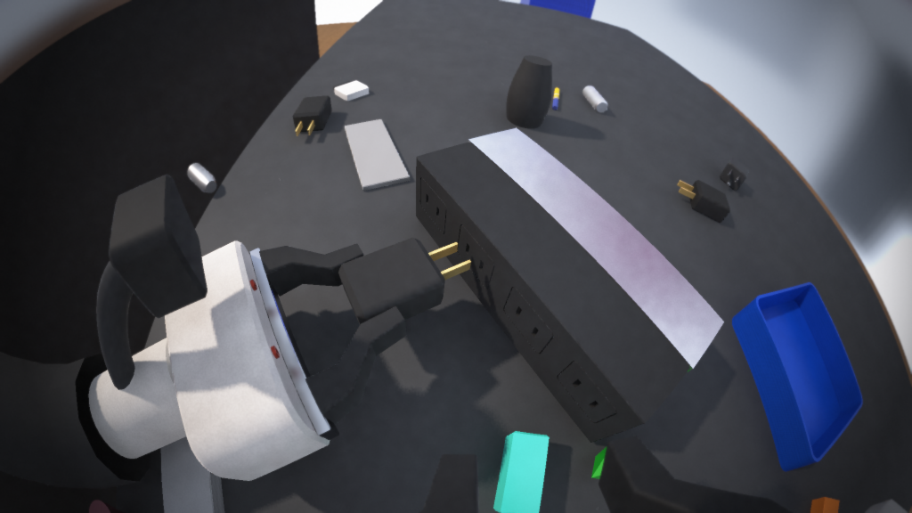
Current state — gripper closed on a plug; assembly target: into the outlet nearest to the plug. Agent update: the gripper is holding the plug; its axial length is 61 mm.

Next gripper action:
Move the plug 3.2 mm down in the image and 2.6 mm away from the camera. Then guide it straight in.
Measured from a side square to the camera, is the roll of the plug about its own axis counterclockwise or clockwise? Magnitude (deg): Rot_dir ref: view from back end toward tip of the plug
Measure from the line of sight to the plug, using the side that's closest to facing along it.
counterclockwise, 32°
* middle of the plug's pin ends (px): [463, 255]
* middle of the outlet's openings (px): [474, 257]
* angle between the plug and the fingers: 4°
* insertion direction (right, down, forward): [0.83, -0.37, 0.42]
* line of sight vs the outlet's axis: 65°
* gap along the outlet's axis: 6.2 mm
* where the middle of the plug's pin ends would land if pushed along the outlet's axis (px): [473, 250]
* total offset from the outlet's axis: 4.1 mm
